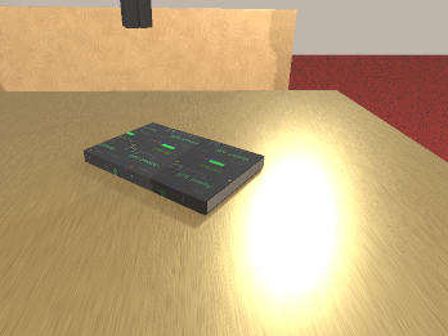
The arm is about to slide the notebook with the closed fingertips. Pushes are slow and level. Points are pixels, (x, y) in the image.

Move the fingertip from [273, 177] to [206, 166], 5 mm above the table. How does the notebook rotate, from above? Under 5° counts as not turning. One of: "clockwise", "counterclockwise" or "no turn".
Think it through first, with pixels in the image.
In the image, it goes mostly left.
The center of mass is at [173, 158].
The push's line passes through the center of mass.
Pushing left, through the center of mass, slides it with almost no turn.
Answer: no turn
